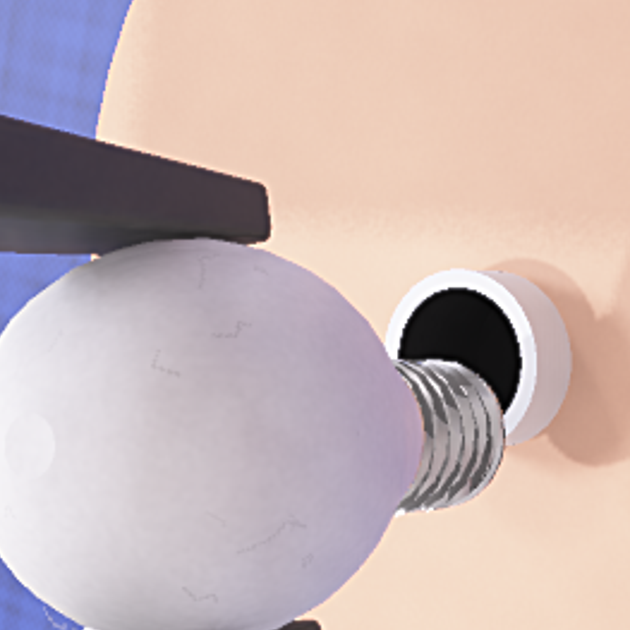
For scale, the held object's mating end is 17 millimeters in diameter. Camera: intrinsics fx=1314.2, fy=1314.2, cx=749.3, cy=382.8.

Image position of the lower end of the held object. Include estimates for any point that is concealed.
(444,435)
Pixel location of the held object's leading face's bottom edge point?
(448,503)
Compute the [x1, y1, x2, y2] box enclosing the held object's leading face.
[386, 367, 503, 503]
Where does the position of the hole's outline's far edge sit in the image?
(398,368)
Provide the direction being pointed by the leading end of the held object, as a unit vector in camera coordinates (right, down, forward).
[0.34, 0.02, 0.94]
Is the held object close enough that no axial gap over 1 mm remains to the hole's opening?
No
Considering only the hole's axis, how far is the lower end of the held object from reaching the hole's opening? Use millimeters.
9.0 mm
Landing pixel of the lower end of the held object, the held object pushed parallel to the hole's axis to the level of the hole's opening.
(489,428)
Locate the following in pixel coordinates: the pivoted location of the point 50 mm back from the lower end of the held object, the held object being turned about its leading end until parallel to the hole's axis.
(57,493)
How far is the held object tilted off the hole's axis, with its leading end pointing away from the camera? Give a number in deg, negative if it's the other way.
4
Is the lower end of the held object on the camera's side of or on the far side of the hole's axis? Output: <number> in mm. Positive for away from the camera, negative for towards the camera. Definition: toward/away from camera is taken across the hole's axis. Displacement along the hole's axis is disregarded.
-3.5
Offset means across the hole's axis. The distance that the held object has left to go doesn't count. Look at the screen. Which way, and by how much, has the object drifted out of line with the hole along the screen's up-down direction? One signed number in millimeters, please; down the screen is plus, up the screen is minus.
+8.4 mm
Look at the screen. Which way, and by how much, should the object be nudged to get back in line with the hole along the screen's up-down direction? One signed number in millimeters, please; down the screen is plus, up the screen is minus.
-8.4 mm
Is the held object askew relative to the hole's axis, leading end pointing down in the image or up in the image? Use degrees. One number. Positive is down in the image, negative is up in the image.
4
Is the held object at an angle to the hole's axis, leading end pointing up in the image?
No
